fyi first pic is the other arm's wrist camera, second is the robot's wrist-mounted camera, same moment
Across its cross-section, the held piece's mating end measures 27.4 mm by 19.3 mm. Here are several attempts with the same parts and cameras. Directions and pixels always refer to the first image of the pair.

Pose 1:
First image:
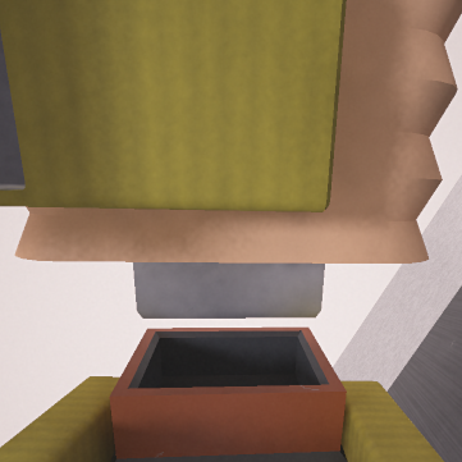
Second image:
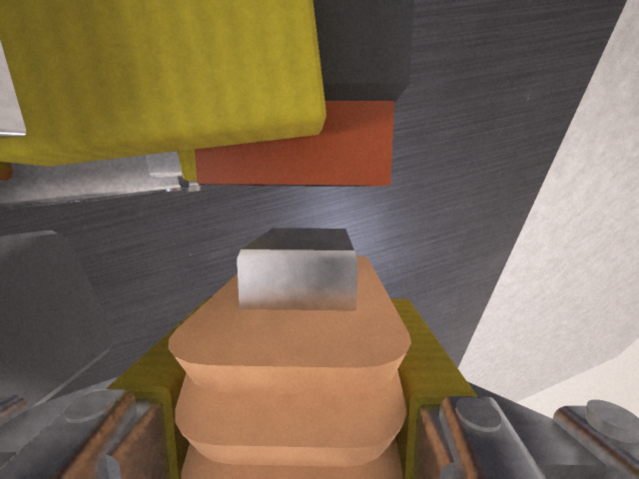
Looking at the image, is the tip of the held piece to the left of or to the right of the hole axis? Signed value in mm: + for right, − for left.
0
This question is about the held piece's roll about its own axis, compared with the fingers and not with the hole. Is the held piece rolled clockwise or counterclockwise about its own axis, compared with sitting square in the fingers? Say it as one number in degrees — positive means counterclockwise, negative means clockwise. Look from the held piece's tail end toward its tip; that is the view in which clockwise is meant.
0.0
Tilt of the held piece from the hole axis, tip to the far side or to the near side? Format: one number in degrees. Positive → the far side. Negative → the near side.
0.0
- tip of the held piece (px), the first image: (230, 300)
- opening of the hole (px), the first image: (230, 354)
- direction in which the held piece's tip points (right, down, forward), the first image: [-0.02, 0.95, 0.31]

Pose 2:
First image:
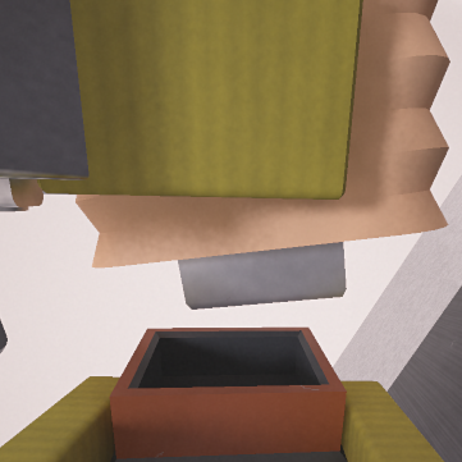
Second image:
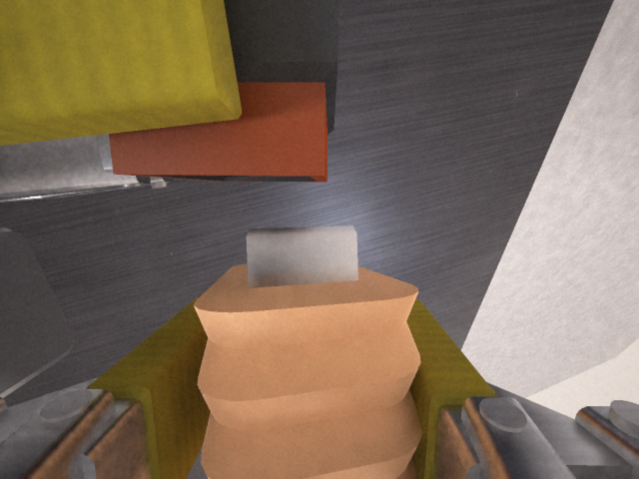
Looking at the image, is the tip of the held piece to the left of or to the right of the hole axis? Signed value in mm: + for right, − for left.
7
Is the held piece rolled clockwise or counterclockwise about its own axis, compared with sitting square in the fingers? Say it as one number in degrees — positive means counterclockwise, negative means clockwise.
-12.6
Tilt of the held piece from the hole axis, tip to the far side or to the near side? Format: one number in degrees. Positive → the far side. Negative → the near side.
-2.0
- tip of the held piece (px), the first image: (270, 290)
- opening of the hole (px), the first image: (230, 354)
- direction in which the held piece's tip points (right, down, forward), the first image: [0.13, 0.95, 0.27]

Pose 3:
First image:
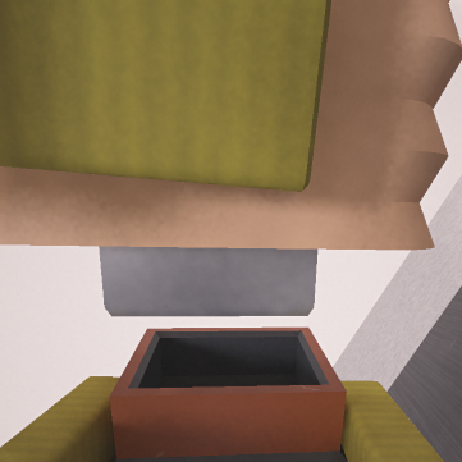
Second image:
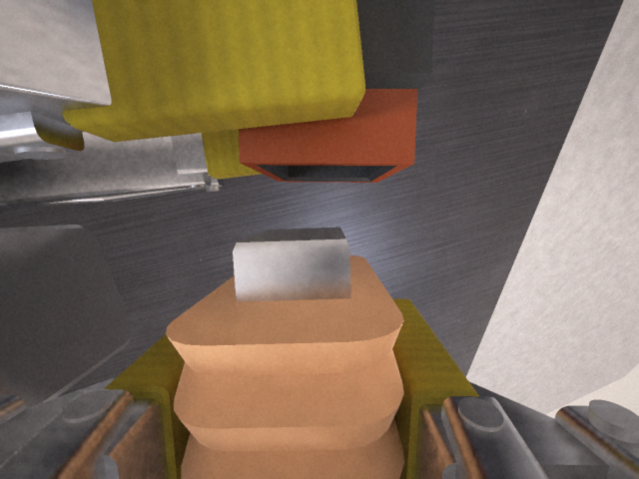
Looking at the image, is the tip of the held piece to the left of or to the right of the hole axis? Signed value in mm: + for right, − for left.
-3
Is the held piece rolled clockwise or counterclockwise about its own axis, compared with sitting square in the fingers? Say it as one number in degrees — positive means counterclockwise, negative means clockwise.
0.0
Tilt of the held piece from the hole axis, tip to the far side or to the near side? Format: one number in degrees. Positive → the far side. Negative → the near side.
-2.5
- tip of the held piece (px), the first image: (214, 299)
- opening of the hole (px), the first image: (230, 354)
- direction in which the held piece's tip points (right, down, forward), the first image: [-0.02, 0.96, 0.26]
